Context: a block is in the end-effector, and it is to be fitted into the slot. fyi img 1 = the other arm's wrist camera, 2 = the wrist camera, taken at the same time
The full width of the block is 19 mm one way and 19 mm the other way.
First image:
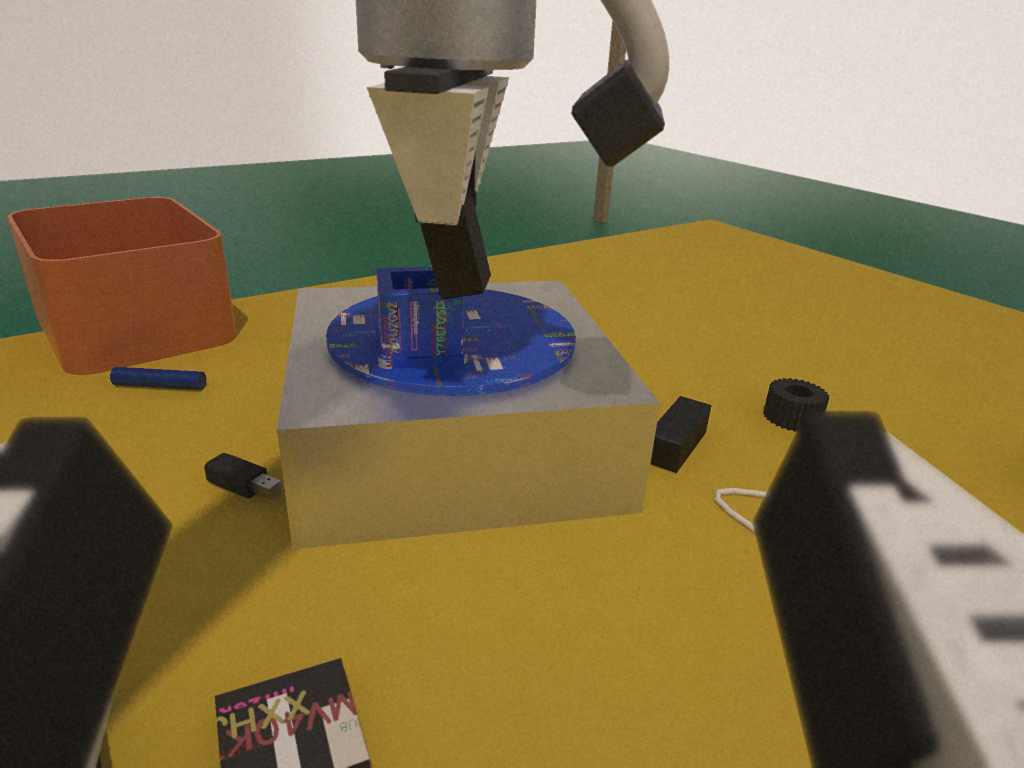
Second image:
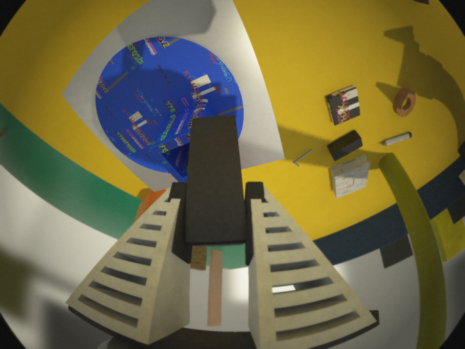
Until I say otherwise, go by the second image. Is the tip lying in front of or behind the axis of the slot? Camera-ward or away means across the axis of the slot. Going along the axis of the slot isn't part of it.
in front
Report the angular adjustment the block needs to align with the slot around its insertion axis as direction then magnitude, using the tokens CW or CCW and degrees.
CCW 20
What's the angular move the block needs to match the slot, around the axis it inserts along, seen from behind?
20 degrees counterclockwise
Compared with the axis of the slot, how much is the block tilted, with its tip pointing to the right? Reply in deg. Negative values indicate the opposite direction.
-8
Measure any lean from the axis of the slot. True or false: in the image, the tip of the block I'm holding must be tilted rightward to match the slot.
True
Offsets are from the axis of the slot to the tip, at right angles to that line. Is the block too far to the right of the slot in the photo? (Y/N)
Y
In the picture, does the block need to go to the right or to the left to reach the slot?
It needs to go to the left.
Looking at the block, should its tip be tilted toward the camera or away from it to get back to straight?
away
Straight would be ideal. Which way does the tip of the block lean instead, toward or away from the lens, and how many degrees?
Toward the lens, 12°
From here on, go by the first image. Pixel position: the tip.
[467, 288]
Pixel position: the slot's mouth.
[418, 279]
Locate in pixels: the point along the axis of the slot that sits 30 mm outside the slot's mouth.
[417, 215]
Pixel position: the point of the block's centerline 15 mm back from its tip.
[458, 256]
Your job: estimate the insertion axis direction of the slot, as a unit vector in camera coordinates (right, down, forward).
[-0.04, 0.89, 0.46]
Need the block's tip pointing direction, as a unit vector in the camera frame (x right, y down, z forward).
[0.21, 0.85, 0.48]
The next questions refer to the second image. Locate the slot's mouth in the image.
[187, 161]
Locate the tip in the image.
[215, 129]
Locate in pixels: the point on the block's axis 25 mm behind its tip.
[216, 175]
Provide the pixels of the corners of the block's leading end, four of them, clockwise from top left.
[194, 118], [233, 115], [233, 138], [201, 141]
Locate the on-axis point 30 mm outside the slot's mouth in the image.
[177, 202]
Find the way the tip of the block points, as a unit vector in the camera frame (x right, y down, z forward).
[-0.07, -0.90, 0.44]
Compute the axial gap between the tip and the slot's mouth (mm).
5.5 mm
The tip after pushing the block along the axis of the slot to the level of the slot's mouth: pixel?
[216, 123]
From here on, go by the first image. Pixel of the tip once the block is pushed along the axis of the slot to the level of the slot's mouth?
[466, 300]
